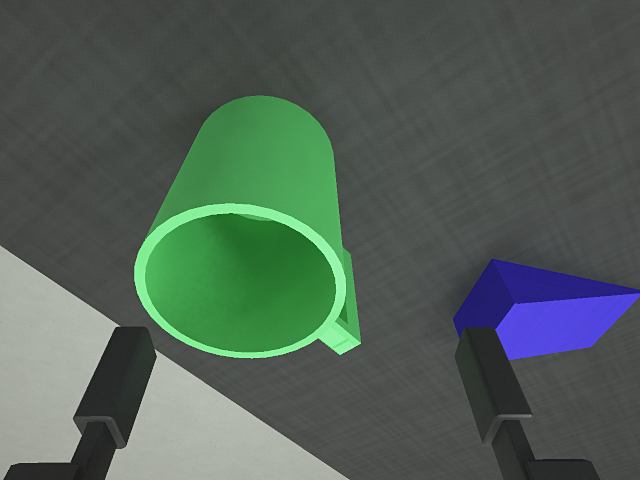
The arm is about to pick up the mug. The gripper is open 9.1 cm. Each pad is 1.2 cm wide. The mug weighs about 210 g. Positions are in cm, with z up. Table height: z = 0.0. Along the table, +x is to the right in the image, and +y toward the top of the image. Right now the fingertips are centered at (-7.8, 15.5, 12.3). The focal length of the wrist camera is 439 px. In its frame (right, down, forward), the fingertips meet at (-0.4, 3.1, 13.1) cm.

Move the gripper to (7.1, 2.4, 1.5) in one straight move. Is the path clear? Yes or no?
No

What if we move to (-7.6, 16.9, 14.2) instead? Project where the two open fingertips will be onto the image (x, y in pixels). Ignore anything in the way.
(125, 368) and (498, 368)

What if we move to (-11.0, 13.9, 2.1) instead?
(155, 203) and (336, 205)
